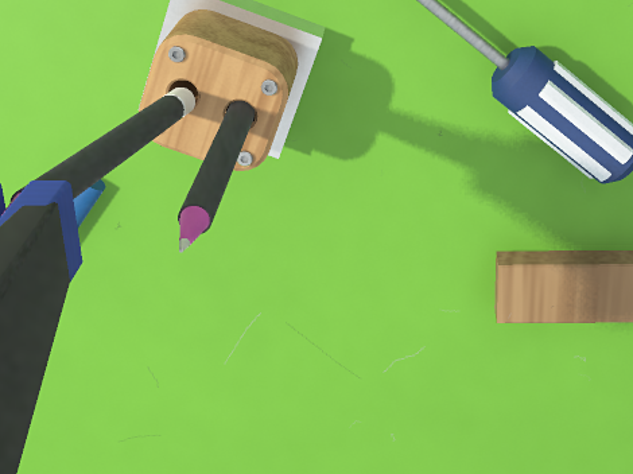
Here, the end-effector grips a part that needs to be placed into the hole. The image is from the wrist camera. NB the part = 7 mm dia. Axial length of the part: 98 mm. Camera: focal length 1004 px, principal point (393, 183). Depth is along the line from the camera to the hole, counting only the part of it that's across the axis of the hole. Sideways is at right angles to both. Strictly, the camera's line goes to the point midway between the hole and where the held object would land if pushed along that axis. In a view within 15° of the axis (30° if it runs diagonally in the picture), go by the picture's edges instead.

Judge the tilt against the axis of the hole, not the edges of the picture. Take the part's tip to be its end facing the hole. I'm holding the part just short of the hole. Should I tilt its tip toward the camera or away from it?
Toward the camera.
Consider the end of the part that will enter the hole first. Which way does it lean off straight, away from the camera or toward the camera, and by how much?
Away from the camera, 2°
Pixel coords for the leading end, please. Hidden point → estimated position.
(183, 99)
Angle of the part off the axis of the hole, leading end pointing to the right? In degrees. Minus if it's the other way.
9
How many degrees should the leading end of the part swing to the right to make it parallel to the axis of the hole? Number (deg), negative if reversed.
-9
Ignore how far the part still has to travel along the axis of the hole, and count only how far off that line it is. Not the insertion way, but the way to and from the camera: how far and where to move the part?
0.9 mm closer to the camera
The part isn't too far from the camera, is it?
Yes, it is.
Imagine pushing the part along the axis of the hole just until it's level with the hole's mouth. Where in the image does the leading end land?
(183, 99)
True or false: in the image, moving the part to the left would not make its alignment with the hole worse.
True
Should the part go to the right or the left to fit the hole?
It should go to the left.
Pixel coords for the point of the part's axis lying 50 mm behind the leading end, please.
(106, 153)
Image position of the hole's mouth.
(182, 94)
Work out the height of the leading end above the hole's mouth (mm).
0.5 mm
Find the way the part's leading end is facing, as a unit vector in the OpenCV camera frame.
[0.12, -0.30, 0.94]
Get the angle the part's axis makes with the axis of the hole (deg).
9°
